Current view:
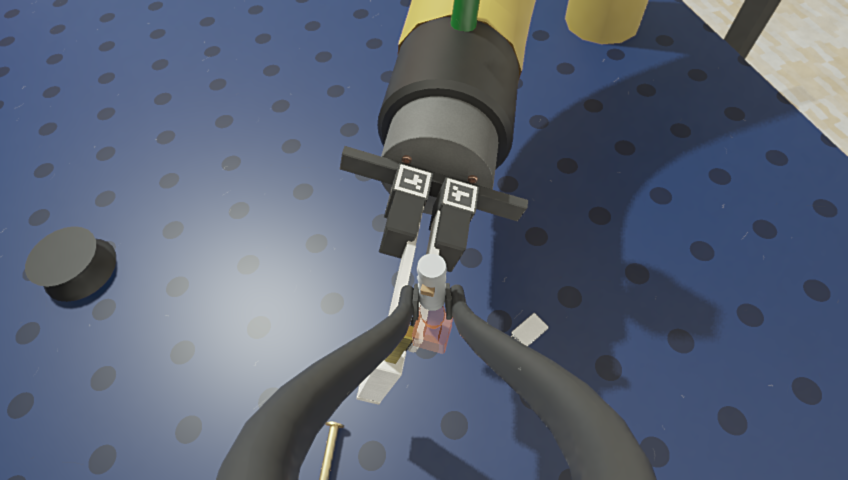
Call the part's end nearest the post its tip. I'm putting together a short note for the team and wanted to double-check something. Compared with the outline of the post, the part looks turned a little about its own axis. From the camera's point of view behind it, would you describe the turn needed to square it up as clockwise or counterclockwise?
Counterclockwise
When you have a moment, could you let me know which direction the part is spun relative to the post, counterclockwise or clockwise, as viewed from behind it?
Clockwise
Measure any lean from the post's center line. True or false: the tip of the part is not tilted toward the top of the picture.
True
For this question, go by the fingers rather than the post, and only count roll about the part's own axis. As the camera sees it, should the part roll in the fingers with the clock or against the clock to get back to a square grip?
against the clock
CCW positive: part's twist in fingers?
-16°
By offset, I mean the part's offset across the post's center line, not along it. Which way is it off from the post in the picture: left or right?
Right
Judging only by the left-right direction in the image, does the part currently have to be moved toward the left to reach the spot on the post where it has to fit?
Yes
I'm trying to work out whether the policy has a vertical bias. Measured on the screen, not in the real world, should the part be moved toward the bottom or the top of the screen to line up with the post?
Top
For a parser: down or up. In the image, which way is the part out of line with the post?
down
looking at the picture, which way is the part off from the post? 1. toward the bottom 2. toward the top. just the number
1
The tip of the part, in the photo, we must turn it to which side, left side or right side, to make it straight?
left
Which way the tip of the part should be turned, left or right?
It should be turned to the left.
